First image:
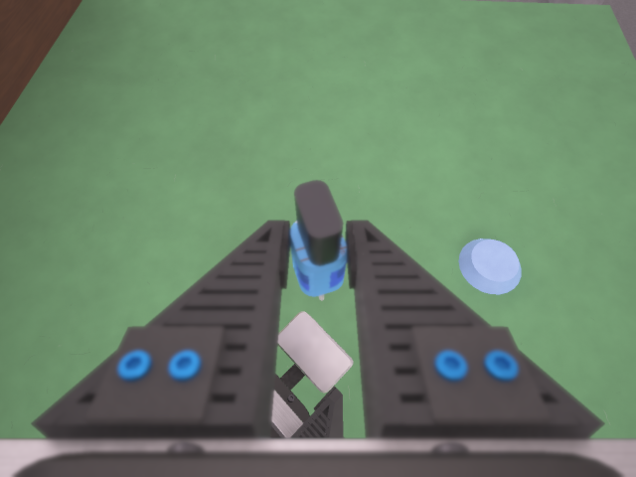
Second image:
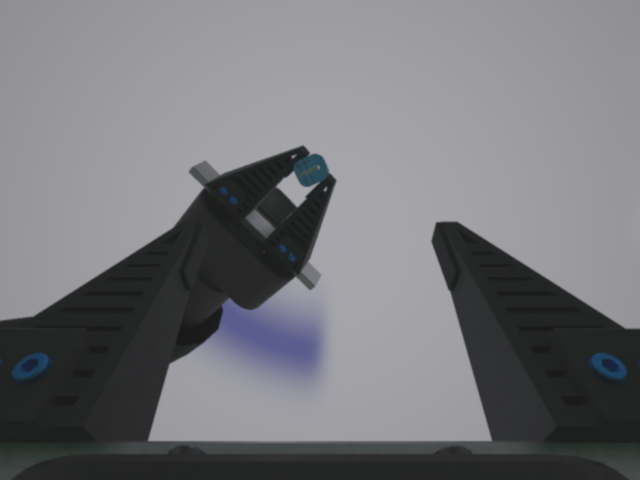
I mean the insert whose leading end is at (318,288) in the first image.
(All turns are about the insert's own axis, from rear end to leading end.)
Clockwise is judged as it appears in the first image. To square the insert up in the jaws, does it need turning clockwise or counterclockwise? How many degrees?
Clockwise, 19 degrees
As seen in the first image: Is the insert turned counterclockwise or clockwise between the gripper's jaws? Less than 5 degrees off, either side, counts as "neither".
Counterclockwise
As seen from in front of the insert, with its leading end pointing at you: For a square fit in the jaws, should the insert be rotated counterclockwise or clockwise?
Counterclockwise
